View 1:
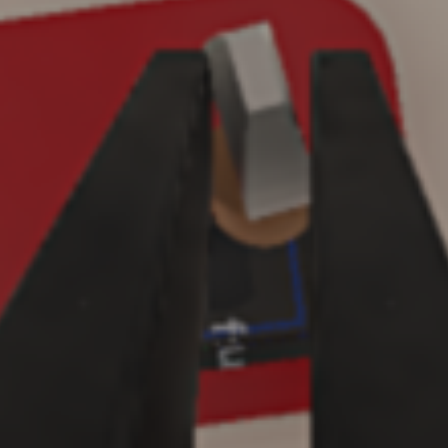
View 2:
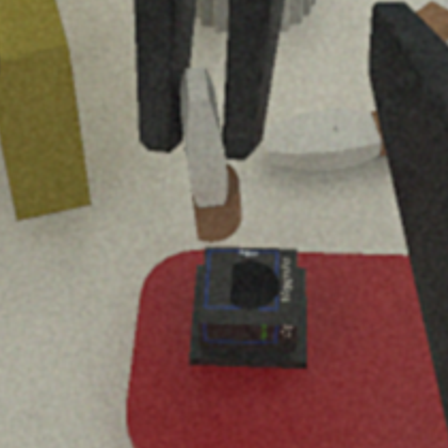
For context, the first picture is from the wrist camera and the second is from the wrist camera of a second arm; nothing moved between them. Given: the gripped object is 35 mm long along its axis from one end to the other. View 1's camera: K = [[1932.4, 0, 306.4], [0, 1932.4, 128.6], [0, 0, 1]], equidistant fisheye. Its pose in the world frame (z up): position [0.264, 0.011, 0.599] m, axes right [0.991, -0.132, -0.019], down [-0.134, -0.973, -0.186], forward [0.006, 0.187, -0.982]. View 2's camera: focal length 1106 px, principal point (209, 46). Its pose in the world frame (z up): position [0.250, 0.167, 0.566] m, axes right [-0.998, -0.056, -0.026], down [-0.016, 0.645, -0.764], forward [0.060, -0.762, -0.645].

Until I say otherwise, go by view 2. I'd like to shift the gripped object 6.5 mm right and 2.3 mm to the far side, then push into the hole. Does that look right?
No. Swing the gripped object's tail end 2° right and 6° to the far side, pivoting on its bottom. Turn it 9° clockwise, as seen from its tail end. Then make that move, and slide it straight in.
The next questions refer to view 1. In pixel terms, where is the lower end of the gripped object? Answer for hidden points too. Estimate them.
(264, 193)
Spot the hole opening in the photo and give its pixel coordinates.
(216, 257)
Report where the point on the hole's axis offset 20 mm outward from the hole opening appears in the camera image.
(202, 232)
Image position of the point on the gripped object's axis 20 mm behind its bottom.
(259, 129)
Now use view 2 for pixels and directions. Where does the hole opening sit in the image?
(249, 284)
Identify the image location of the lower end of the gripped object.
(212, 218)
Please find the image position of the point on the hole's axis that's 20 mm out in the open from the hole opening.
(249, 213)
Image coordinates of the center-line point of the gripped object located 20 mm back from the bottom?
(204, 147)
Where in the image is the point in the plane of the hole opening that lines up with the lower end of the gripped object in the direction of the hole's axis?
(215, 295)
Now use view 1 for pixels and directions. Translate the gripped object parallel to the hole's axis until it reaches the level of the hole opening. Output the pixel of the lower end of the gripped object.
(273, 224)
